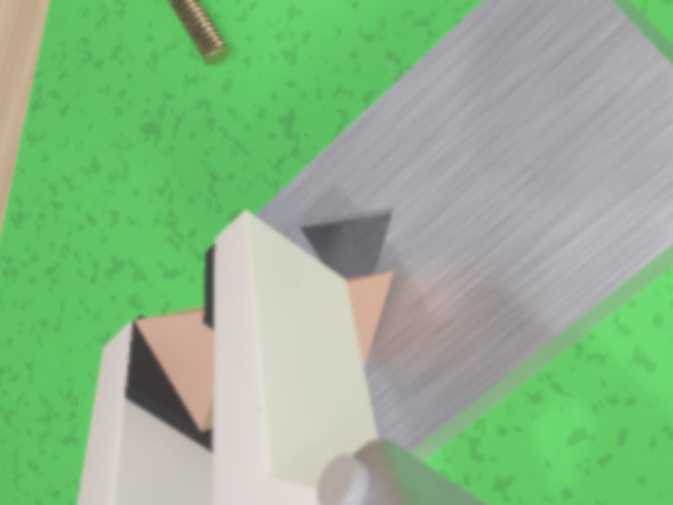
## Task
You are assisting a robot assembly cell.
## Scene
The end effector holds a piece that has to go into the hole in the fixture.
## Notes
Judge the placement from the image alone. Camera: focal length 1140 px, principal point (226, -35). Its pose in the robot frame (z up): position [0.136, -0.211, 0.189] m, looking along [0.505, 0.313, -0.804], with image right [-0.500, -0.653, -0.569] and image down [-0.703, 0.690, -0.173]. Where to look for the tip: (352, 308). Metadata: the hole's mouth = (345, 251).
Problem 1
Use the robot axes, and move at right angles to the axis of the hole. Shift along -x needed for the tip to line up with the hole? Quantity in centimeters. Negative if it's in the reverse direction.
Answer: -0.81
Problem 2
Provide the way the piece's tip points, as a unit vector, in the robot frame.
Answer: [0.06, 0.00, -1.00]
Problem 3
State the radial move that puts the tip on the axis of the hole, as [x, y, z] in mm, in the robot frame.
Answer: [8.1, -3.7, 0.0]
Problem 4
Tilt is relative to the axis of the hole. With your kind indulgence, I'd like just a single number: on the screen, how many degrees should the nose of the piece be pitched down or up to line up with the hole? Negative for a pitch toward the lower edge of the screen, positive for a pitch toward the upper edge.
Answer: -3.1°
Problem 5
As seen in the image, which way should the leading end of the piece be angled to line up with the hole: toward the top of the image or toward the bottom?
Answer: bottom
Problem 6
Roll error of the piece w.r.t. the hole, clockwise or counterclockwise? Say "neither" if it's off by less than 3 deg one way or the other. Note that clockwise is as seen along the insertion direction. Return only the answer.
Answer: neither
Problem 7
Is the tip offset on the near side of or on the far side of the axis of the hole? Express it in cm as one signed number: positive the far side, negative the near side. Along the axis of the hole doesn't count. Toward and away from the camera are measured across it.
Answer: -0.10
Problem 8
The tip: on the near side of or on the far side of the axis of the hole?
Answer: Near side
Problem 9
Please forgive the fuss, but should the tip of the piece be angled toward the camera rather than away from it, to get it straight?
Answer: Yes
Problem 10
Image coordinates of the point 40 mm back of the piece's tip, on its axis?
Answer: (217, 345)
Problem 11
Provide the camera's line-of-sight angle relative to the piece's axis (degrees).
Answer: 27.4 deg
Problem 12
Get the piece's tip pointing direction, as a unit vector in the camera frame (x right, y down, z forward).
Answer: [0.54, 0.13, 0.83]
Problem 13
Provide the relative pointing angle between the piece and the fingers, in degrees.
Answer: 44.7 deg
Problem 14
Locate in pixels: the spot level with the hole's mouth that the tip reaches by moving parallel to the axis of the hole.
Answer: (357, 307)
